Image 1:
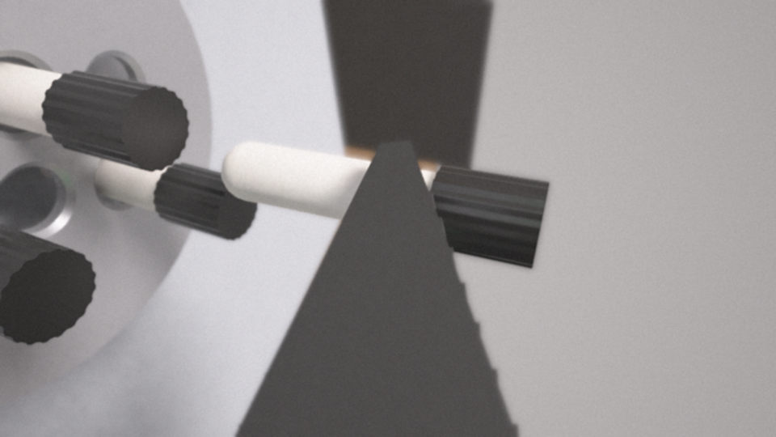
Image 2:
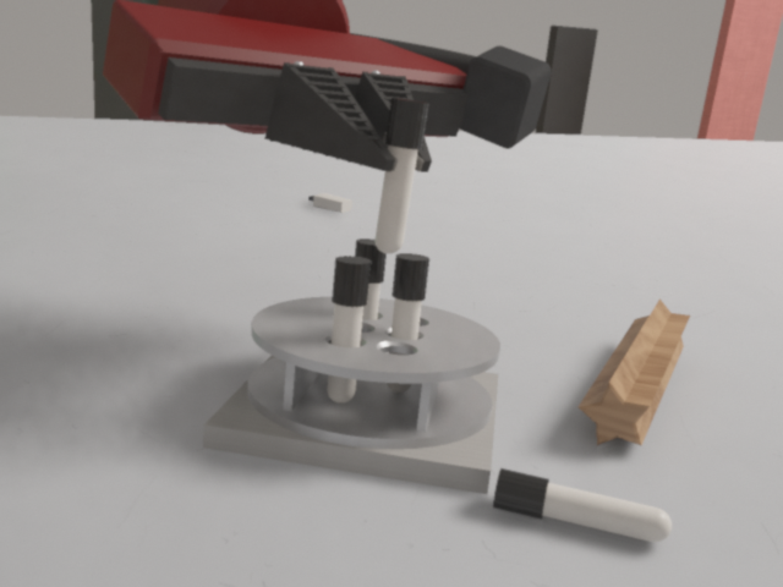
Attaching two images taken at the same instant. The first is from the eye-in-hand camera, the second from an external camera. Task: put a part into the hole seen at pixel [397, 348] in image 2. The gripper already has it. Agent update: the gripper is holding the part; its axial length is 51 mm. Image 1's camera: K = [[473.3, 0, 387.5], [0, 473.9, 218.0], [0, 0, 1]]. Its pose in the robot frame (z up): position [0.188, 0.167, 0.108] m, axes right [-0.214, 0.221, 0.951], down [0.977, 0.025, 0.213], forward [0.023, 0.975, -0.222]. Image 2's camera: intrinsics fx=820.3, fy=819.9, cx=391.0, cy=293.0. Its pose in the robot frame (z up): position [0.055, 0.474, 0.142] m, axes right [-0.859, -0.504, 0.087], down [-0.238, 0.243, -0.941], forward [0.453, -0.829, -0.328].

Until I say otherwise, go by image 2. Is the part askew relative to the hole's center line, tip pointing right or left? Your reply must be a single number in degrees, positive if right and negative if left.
-3

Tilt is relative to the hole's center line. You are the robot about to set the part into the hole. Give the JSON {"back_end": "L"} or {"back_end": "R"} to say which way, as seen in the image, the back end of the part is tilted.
{"back_end": "R"}

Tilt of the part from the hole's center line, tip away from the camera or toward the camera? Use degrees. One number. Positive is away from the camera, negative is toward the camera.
+2

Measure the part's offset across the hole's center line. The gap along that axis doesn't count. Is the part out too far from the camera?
Yes

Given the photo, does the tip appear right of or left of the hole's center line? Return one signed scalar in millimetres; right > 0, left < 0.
-7

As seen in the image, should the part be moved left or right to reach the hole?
Right
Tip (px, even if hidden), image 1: (228, 167)
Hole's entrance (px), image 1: (117, 89)
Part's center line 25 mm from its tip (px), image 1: (363, 192)
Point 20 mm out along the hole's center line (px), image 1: (199, 106)
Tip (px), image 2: (387, 253)
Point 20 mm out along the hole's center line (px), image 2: (403, 292)
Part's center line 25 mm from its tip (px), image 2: (398, 180)
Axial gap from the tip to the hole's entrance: 31 mm
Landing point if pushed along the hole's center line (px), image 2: (378, 340)
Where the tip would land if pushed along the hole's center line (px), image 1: (92, 132)
